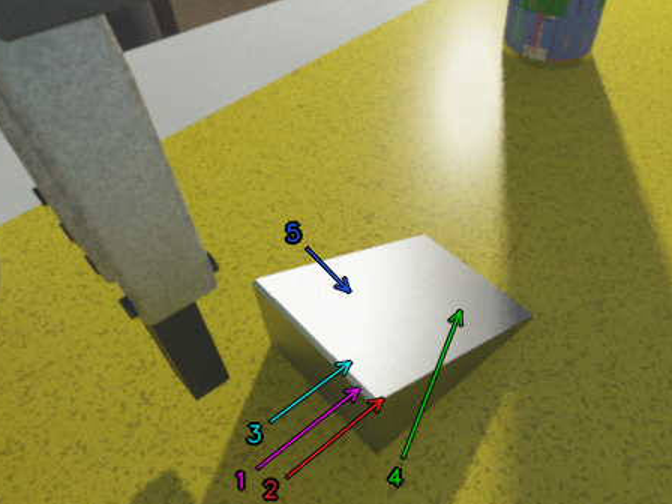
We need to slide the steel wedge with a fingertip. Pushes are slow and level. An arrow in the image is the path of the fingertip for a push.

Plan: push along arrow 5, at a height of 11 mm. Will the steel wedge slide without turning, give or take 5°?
Yes.
